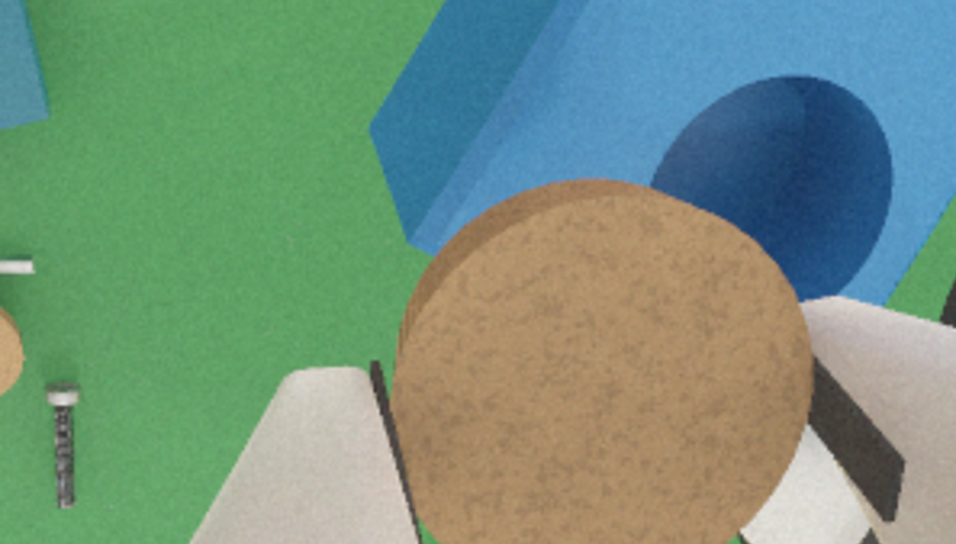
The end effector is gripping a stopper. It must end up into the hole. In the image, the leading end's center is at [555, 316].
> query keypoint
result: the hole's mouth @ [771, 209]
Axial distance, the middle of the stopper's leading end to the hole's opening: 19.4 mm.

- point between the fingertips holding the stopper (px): [576, 364]
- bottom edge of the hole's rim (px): [753, 333]
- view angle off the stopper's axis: 18°
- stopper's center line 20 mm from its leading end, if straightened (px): [621, 441]
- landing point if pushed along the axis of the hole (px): [507, 226]
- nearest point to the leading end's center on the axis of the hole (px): [853, 288]
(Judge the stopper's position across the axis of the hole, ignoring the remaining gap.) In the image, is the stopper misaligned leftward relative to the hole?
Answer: Yes
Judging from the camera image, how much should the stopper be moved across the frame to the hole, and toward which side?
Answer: 27.5 mm toward the right
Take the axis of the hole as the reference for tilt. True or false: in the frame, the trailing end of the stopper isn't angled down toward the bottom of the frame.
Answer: True
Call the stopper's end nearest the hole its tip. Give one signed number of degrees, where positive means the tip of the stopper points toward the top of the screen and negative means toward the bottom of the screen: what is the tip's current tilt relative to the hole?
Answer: -11
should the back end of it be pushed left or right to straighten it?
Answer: right
